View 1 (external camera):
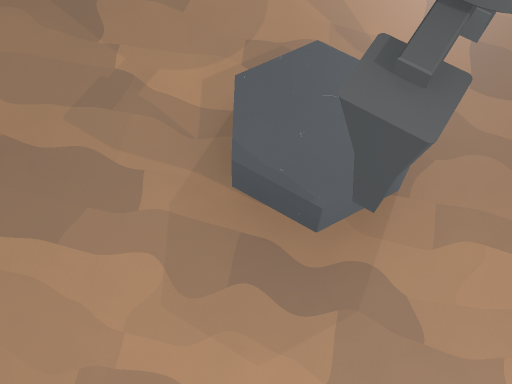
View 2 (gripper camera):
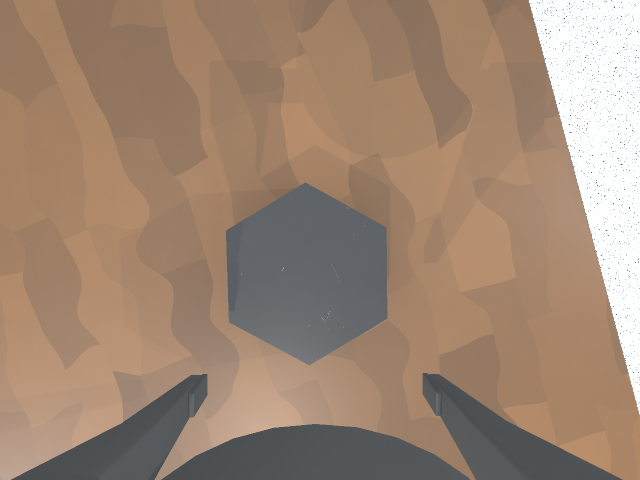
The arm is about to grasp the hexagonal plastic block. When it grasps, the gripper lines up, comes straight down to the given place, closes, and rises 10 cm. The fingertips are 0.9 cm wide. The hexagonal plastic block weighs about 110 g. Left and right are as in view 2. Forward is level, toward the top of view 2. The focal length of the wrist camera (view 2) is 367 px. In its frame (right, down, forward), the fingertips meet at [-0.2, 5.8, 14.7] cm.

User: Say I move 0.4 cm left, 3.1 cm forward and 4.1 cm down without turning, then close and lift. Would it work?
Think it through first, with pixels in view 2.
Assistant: Open fingertips: [223, 289] and [392, 289]
Their height above the table: 1.6 cm
Way in: clear.
The fingers overlap it by 0.9 cm from their tips.
Width at the pads: 7.6 cm
Once gripped, the pads press on it head-on.
Weight: about 110 g
Center of mass: [307, 271], 0.9 cm horizontally from the middle of where it's gripped
The pads can hold that.
Answer: Yes.
